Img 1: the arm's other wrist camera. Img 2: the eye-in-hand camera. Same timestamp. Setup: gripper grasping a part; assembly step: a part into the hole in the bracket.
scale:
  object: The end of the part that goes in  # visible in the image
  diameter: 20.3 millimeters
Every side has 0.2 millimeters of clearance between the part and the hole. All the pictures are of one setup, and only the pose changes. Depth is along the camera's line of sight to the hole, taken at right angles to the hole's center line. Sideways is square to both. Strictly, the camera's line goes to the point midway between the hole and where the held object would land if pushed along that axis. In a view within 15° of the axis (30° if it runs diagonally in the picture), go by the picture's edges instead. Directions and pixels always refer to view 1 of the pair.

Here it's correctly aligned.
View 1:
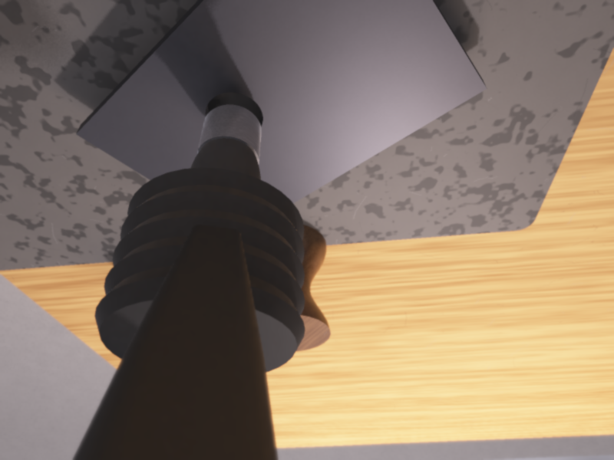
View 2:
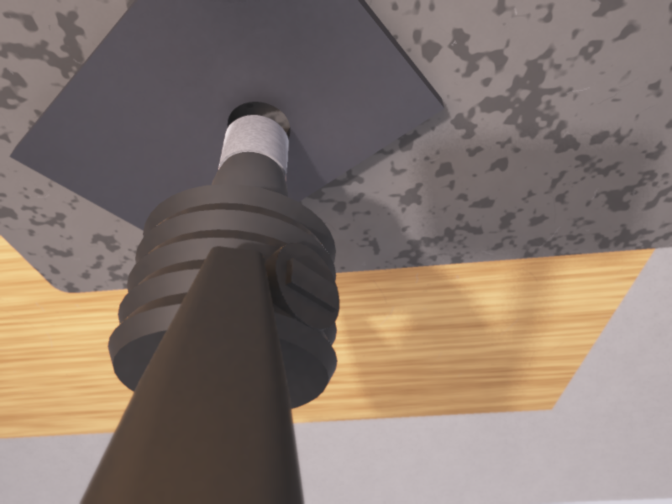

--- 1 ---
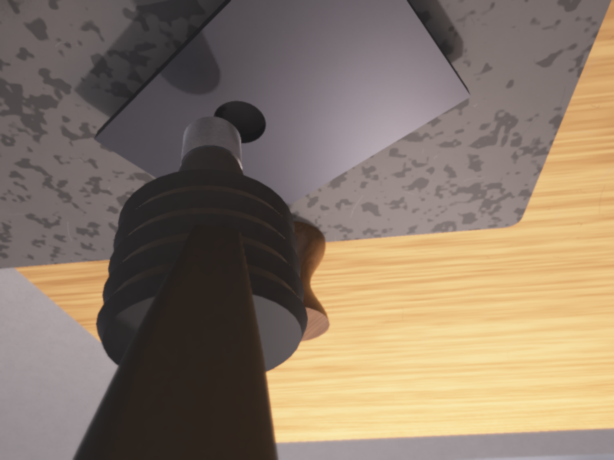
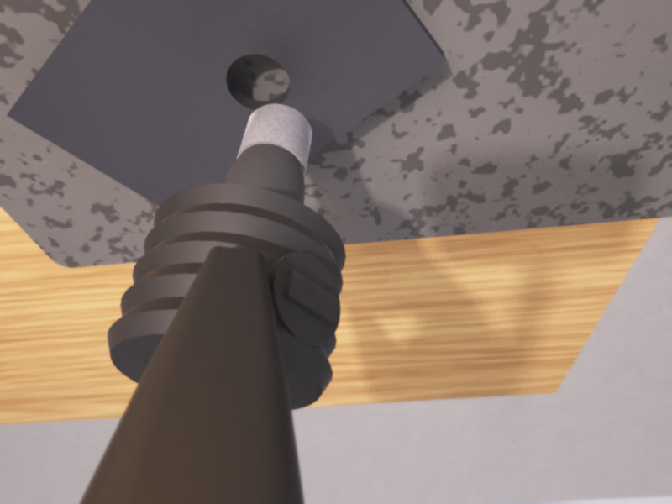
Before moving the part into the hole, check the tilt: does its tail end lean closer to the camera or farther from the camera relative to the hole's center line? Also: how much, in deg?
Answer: closer, 5°
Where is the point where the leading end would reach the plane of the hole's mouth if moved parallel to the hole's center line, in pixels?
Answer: x=217, y=111

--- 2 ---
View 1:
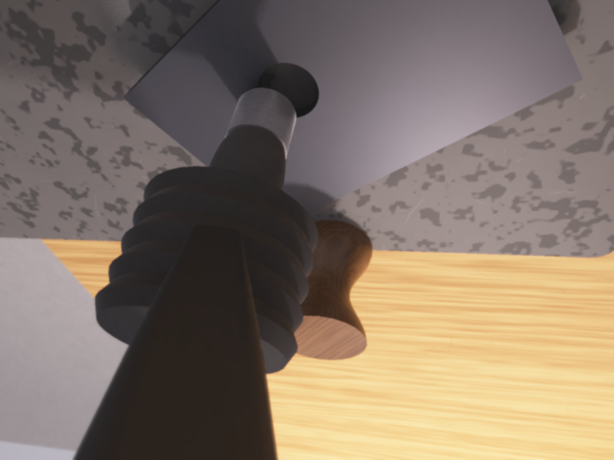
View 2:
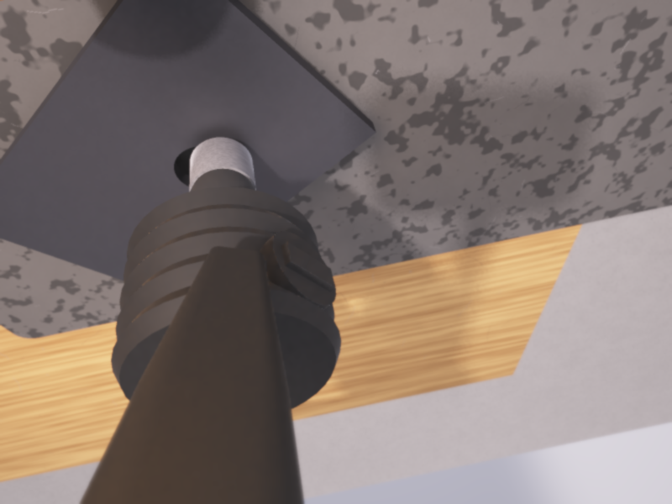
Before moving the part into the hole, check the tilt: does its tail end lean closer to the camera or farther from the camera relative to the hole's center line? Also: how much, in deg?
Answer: farther, 8°
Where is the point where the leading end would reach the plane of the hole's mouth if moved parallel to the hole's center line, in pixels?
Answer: x=269, y=104

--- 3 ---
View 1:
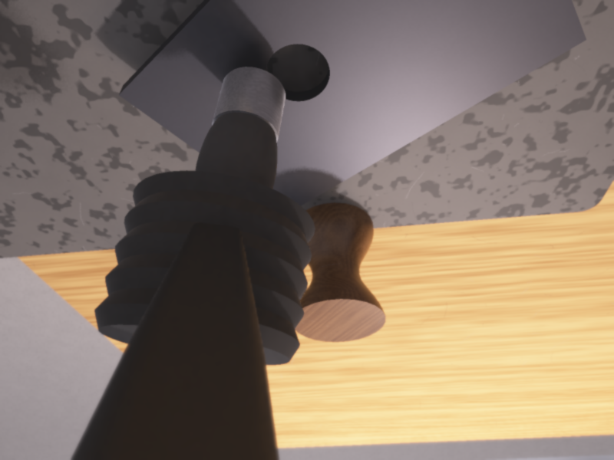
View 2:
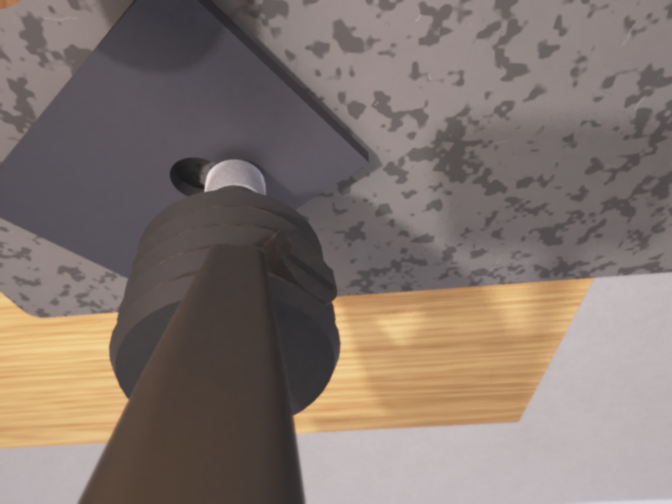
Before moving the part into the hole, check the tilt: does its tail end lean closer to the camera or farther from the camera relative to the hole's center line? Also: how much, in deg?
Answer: farther, 15°
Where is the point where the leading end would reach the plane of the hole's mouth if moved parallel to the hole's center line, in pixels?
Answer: x=255, y=80

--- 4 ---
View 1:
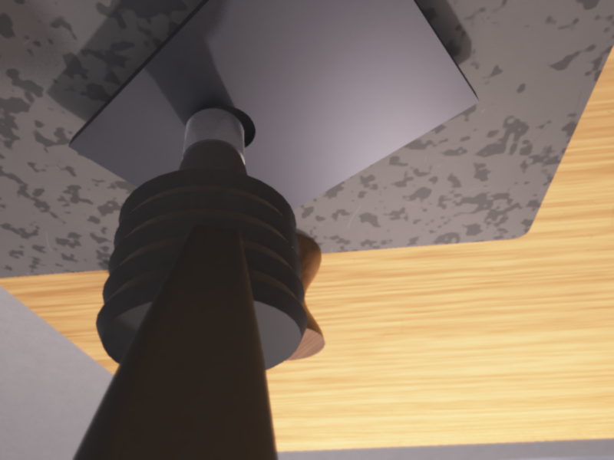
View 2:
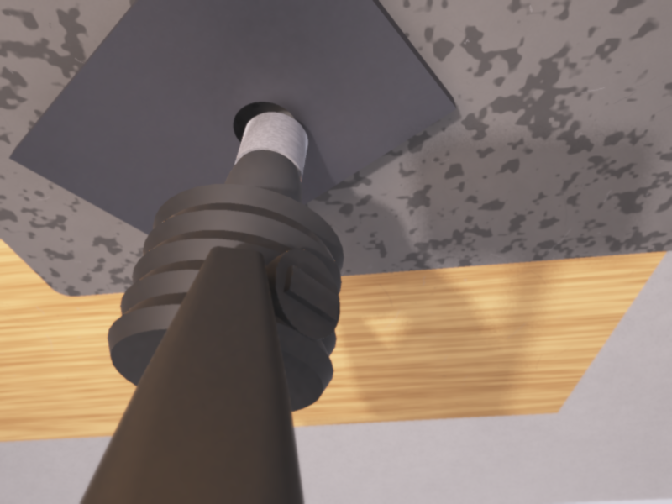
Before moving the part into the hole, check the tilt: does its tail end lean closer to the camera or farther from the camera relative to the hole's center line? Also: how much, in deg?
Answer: closer, 2°
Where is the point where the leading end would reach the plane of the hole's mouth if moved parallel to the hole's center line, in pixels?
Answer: x=216, y=126

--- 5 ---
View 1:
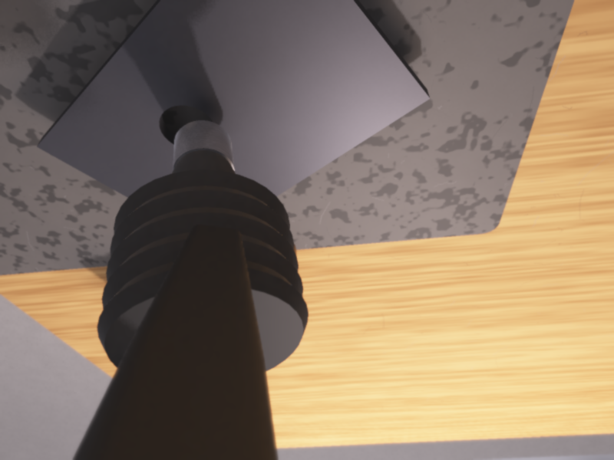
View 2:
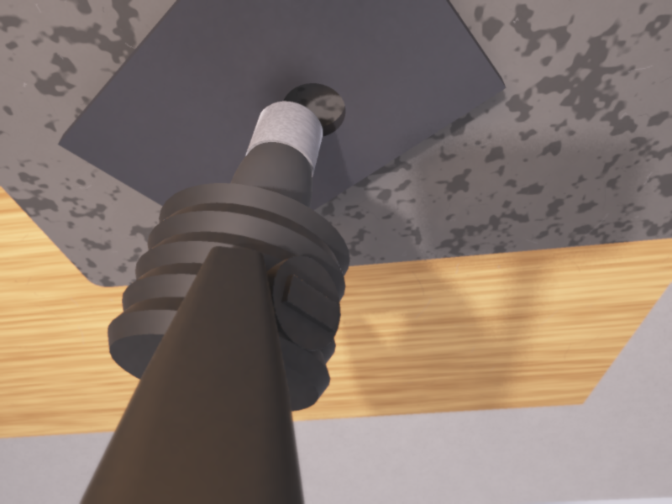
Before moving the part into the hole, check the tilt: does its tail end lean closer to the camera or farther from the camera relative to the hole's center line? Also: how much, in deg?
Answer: closer, 8°
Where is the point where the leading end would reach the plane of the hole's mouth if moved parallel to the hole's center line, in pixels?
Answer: x=206, y=129
